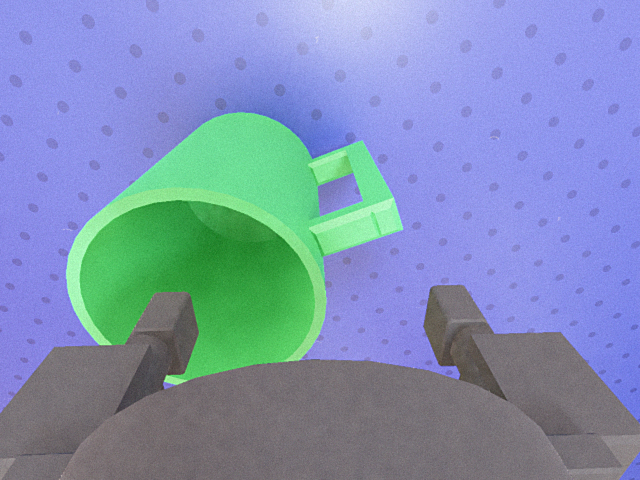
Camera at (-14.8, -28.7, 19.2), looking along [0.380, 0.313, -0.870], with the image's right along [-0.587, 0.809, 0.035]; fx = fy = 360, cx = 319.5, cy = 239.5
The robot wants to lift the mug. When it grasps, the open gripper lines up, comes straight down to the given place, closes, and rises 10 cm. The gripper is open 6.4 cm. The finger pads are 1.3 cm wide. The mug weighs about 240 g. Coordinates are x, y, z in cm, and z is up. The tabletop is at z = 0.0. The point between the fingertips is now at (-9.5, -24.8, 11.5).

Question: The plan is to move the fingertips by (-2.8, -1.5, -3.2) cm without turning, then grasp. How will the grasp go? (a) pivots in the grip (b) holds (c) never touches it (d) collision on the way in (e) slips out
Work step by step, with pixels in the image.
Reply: Open fingertips: (218, 165) and (422, 162)
Their height above the table: 8.3 cm
Way in: a finger hits the mug at (200, 200).
Answer: d

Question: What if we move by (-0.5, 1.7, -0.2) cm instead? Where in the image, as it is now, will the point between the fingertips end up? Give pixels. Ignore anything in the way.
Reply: (368, 318)

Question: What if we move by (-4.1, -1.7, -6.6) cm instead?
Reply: (334, 107)

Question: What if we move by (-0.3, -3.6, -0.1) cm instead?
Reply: (198, 235)

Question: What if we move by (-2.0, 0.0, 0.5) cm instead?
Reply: (359, 272)
